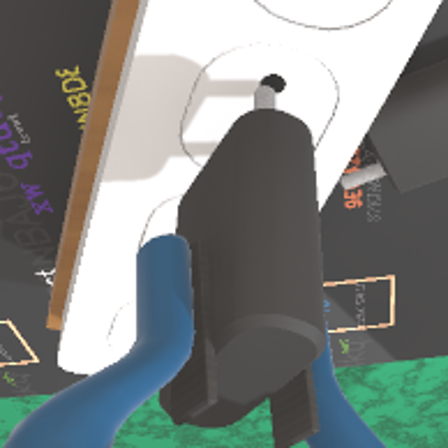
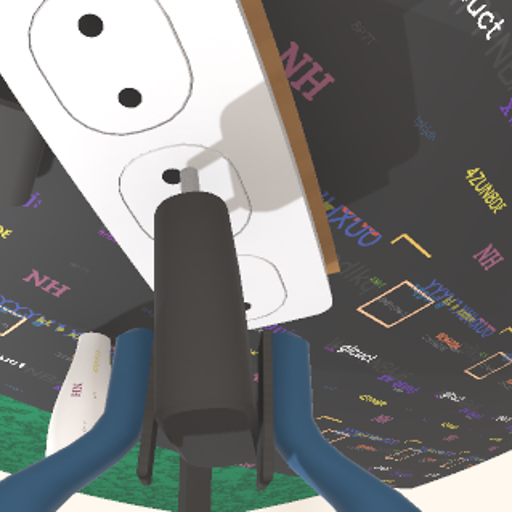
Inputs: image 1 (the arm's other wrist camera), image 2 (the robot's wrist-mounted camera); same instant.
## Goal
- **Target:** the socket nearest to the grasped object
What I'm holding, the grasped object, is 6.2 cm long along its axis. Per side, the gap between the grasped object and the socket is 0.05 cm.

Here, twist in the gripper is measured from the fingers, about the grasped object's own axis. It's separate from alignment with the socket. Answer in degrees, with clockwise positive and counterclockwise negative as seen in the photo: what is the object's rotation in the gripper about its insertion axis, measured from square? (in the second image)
-10°
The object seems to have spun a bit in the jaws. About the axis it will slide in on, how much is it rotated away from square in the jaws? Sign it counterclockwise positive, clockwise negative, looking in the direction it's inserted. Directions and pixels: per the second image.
10°
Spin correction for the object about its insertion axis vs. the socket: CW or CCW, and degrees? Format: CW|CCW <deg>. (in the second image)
CCW 10
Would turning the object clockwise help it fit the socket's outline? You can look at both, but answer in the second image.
No.
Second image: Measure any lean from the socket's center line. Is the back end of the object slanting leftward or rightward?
It slants rightward.
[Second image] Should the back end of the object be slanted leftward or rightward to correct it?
It should be slanted leftward.
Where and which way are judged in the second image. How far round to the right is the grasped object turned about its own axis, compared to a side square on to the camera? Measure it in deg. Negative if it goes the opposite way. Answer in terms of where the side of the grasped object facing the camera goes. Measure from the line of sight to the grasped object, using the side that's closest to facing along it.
-7
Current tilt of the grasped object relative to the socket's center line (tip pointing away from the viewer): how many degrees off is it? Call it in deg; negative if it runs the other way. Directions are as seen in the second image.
1
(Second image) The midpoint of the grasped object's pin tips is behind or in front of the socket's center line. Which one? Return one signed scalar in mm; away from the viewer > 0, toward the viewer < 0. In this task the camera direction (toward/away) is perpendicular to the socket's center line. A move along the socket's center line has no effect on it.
-2.2
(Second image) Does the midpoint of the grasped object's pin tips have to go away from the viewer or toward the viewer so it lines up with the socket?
away
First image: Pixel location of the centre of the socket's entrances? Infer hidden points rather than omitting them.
[257, 118]
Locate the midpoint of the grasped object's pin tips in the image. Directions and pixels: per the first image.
[242, 123]
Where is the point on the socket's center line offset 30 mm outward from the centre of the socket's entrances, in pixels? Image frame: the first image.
[267, 223]
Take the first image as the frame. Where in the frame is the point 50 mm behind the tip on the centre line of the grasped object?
[238, 318]
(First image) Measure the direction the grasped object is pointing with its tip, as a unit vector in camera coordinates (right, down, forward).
[0.11, -0.82, 0.56]
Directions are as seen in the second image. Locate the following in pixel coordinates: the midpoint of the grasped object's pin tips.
[196, 199]
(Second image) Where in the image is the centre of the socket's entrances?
[186, 201]
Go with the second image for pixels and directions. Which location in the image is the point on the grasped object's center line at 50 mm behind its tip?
[210, 382]
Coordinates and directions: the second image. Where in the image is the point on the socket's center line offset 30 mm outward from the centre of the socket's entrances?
[185, 299]
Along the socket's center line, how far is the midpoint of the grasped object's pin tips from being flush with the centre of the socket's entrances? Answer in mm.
1.5 mm
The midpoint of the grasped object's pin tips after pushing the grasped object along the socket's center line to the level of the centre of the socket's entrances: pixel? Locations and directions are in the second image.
[195, 195]
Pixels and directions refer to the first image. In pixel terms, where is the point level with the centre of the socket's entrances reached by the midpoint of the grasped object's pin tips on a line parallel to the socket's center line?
[242, 119]
